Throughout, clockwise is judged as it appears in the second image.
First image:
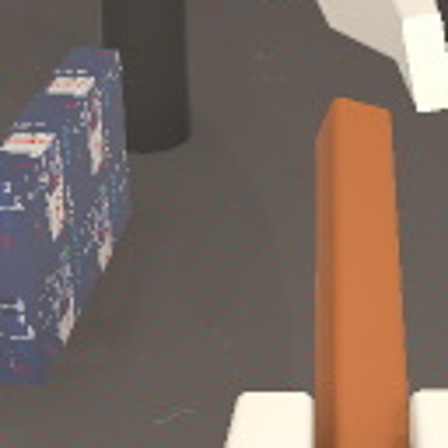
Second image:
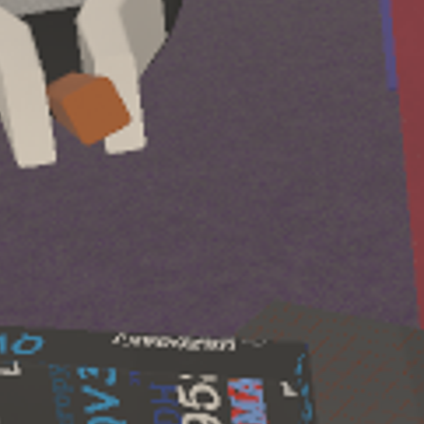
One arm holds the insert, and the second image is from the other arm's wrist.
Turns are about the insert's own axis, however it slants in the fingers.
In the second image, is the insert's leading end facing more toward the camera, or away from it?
toward
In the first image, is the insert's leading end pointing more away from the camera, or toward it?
away
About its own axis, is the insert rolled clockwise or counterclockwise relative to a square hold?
counterclockwise
